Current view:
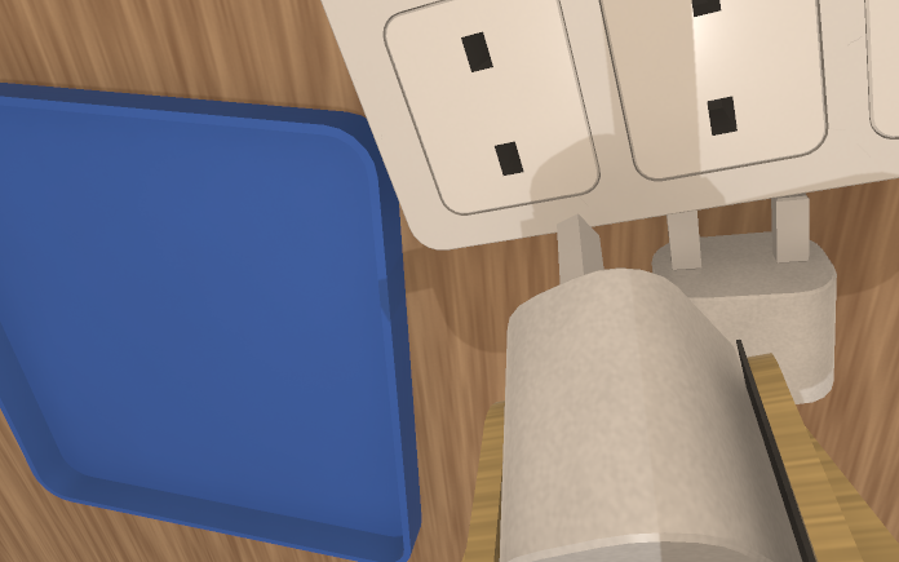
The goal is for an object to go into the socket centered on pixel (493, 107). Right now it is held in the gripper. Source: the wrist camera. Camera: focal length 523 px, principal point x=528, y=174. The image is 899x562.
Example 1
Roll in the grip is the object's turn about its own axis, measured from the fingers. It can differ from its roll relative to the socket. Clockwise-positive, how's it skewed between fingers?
-16°
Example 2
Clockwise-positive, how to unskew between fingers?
+16°
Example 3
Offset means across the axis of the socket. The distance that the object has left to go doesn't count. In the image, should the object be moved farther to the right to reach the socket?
No
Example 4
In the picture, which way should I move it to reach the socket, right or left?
left
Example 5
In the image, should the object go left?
Yes
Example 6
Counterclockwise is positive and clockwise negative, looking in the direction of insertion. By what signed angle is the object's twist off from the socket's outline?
+20°
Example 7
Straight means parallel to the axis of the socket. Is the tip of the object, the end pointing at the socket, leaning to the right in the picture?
No
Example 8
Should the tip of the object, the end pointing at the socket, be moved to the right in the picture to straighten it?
Yes
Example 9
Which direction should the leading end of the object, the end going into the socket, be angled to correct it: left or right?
right
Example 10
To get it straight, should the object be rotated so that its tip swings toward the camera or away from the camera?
Away from the camera
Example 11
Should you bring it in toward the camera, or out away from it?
In toward the camera
